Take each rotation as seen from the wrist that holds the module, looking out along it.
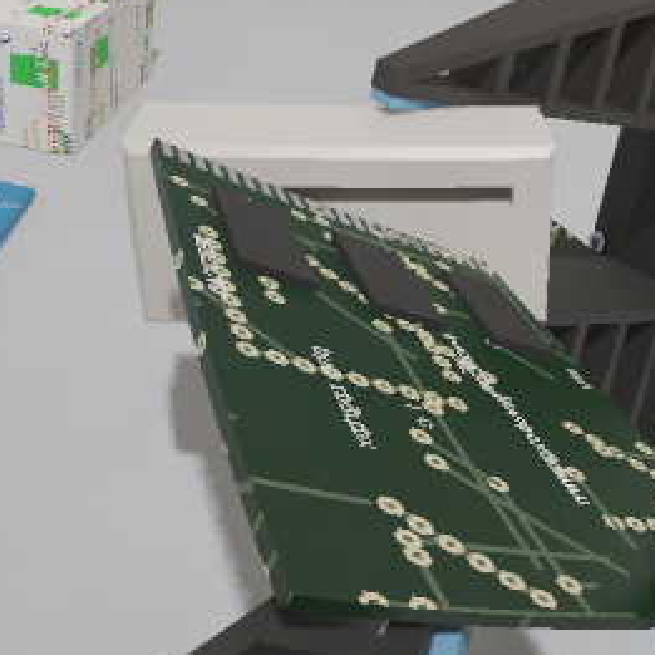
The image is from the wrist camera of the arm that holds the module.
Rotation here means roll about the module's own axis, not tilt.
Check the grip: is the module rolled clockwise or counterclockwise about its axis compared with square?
Clockwise
